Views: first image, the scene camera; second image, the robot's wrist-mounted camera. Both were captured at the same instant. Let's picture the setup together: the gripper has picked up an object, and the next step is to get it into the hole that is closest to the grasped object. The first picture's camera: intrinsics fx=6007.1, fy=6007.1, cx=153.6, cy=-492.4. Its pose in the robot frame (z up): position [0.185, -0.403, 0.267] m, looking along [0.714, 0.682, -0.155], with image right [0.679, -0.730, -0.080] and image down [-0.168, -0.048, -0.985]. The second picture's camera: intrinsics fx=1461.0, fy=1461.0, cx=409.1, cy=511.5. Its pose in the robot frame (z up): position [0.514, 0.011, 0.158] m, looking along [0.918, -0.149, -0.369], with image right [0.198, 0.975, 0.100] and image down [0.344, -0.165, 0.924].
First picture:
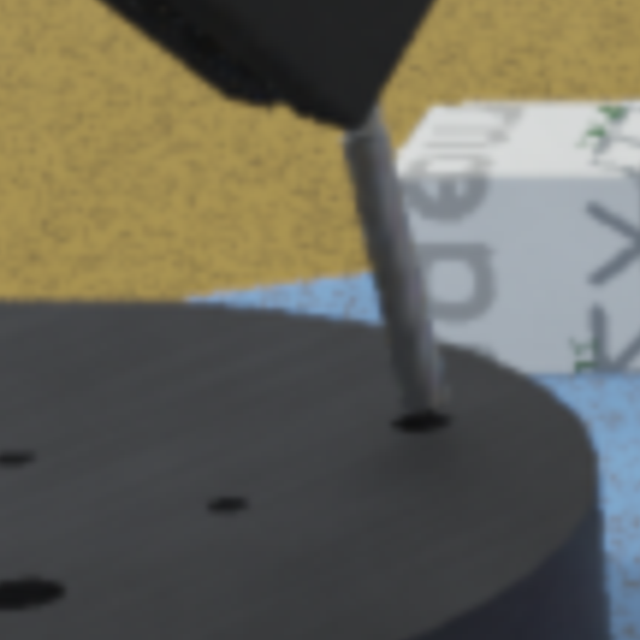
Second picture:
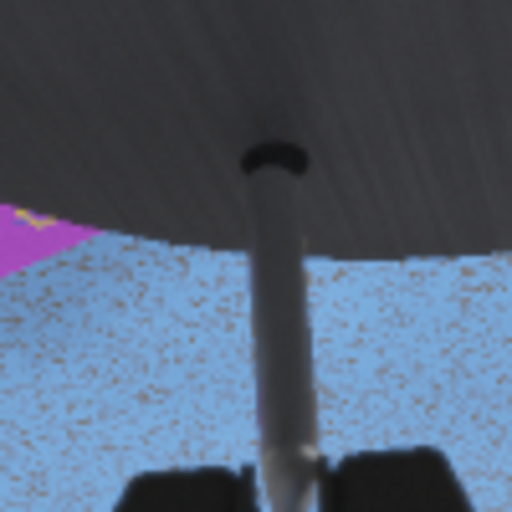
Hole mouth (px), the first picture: [421, 422]
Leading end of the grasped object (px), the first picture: [425, 405]
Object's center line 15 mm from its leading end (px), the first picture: [394, 269]
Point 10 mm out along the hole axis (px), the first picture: [414, 326]
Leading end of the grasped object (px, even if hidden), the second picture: [270, 182]
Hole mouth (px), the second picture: [275, 162]
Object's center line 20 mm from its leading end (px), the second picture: [283, 362]
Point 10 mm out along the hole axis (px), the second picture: [283, 259]
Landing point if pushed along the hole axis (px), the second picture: [269, 165]
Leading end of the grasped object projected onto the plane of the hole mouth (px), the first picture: [427, 422]
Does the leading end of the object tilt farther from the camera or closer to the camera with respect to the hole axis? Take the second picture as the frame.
Farther
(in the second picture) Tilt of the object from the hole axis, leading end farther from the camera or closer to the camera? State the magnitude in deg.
10° farther
